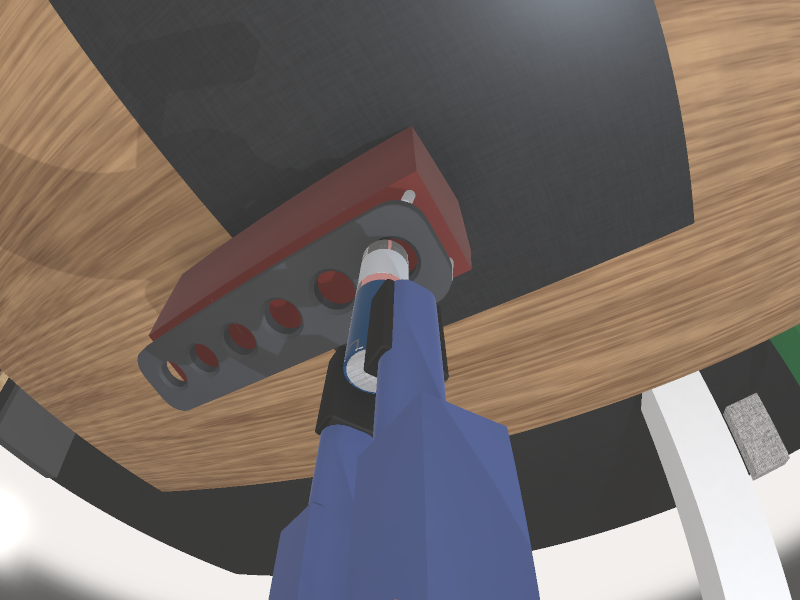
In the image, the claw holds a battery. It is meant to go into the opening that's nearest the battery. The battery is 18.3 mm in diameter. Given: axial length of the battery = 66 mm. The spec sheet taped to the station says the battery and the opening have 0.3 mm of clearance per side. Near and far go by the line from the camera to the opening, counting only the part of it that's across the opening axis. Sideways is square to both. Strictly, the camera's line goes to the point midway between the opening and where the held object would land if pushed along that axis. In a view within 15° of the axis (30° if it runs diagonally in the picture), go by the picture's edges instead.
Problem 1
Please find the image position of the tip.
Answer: (385, 259)

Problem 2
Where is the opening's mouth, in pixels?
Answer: (393, 262)

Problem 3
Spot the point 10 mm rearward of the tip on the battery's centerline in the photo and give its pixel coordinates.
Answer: (384, 272)

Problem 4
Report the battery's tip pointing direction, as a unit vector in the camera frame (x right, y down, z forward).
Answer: [0.01, -0.53, 0.85]

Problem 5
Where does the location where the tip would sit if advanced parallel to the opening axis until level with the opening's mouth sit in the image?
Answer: (386, 257)

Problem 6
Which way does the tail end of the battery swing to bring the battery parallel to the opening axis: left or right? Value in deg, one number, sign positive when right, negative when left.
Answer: -8.8

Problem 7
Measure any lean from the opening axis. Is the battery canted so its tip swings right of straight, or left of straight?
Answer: Left

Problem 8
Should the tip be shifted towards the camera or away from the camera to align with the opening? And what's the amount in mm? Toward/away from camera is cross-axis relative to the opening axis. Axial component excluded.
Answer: 0.6 mm away

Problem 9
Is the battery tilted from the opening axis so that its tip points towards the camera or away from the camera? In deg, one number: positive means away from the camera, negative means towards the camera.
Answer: -2.8

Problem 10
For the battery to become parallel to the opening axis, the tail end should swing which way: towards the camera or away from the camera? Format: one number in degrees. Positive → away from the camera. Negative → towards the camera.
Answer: -2.8
